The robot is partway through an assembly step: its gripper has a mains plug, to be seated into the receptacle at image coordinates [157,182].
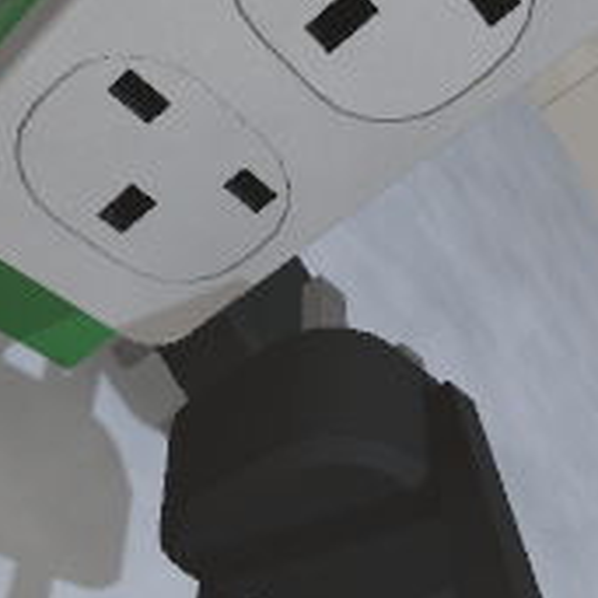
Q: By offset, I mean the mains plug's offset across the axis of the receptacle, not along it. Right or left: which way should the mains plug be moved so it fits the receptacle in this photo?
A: left
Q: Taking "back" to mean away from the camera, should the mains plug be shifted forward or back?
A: forward
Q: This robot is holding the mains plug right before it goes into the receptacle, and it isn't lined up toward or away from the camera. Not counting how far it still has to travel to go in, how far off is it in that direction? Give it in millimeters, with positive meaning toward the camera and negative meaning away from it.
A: -28.7 mm
